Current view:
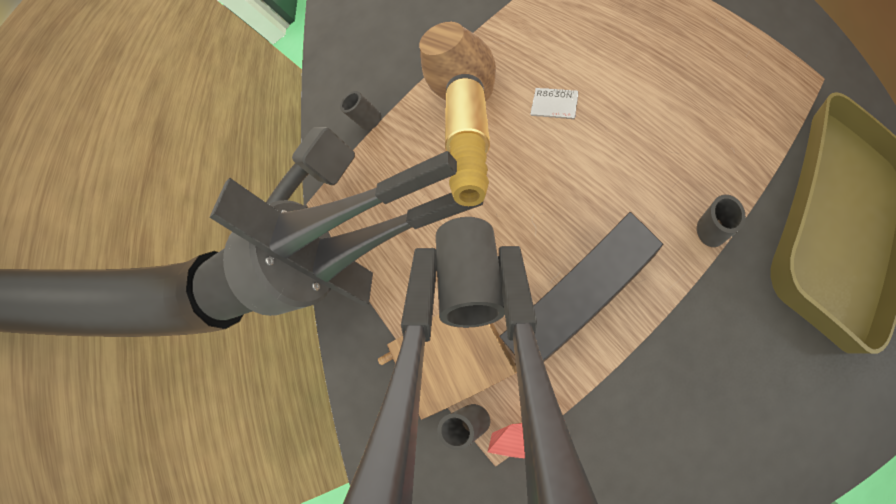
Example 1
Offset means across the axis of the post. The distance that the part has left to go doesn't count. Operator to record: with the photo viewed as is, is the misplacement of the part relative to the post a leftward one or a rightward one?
Leftward
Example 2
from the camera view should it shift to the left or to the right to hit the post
to the right
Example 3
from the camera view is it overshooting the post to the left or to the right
to the left
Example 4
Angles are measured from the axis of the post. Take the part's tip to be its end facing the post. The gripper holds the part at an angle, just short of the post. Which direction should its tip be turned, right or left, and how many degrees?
Right, 4 degrees
